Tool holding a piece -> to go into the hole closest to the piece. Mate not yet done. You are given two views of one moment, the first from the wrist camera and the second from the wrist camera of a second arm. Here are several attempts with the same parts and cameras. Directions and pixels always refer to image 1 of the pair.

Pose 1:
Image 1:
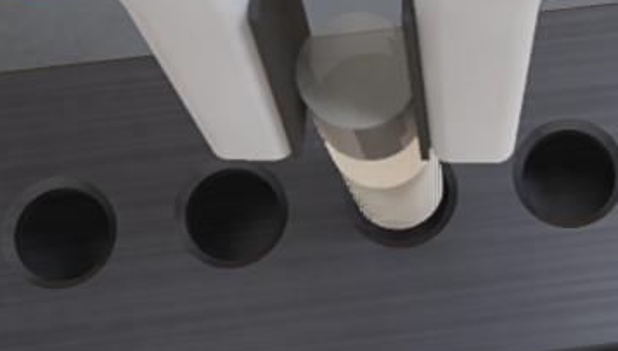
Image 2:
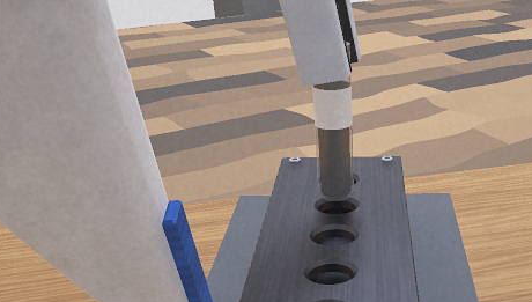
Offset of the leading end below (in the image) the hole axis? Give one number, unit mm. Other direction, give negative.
0.0
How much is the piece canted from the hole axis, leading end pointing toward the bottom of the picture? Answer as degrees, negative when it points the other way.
0.0

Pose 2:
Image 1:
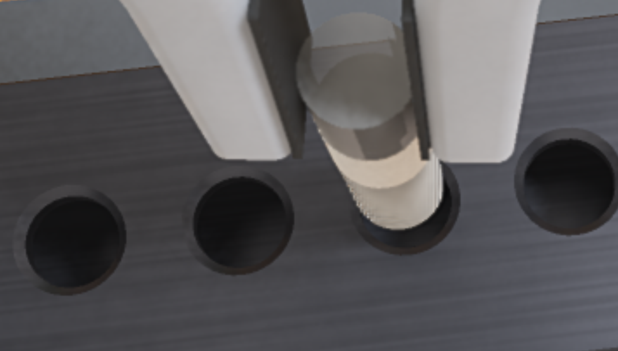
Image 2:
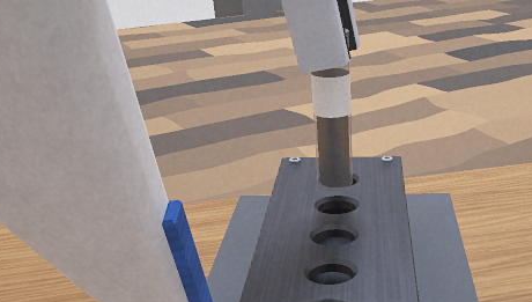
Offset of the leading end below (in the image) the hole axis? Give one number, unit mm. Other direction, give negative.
-0.2
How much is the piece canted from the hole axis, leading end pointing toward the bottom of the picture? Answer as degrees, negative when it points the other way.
0.0
